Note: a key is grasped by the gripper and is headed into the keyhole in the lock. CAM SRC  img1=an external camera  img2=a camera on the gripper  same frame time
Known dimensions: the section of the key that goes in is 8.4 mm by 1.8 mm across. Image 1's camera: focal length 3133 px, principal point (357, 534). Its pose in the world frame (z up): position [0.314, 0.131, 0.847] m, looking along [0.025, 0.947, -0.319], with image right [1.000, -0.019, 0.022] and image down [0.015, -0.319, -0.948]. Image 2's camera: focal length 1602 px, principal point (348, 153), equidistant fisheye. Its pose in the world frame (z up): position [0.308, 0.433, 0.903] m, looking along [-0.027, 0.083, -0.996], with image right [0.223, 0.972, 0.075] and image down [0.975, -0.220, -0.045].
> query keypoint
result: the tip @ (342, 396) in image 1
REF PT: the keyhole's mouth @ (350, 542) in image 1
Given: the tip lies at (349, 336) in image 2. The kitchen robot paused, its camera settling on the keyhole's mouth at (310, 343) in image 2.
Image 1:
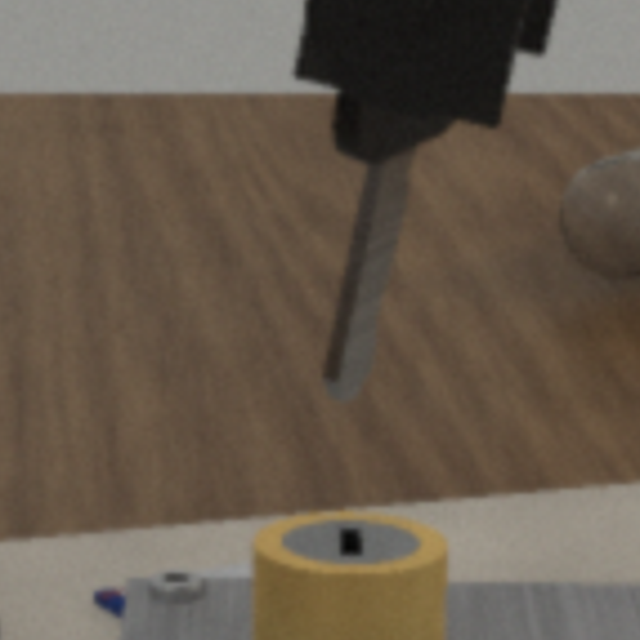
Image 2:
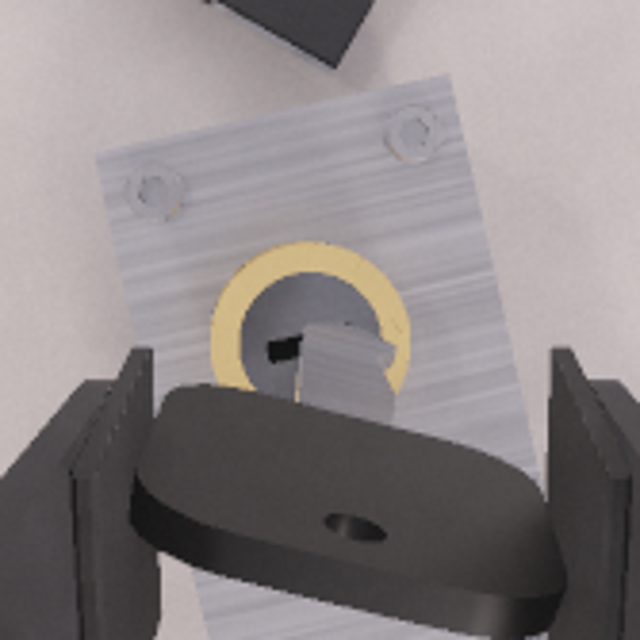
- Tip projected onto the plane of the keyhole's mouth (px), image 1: (339, 532)
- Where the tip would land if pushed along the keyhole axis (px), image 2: (338, 325)
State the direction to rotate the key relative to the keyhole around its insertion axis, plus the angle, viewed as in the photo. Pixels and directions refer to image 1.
counterclockwise, 27.5°
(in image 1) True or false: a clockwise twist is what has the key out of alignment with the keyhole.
True
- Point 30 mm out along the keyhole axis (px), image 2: (329, 370)
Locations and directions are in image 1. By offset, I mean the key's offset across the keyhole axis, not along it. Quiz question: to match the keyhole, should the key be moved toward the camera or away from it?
Toward it
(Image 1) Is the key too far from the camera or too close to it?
Too far from the camera, by 3.1 mm.
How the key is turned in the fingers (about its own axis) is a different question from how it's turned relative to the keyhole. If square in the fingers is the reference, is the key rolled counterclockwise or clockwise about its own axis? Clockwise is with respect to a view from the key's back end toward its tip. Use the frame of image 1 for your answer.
Clockwise
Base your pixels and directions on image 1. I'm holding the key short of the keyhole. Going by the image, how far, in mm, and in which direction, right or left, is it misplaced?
1.2 mm, left
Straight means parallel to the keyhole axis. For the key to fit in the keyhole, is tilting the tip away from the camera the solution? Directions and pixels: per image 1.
No
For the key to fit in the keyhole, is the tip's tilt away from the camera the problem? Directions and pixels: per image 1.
Yes
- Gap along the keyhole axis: 14.8 mm
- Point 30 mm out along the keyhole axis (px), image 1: (357, 261)
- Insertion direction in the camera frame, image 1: [-0.02, 0.95, 0.32]
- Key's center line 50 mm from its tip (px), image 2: (349, 551)
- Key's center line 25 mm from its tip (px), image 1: (391, 170)
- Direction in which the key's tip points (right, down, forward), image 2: [0.00, -0.15, 0.99]
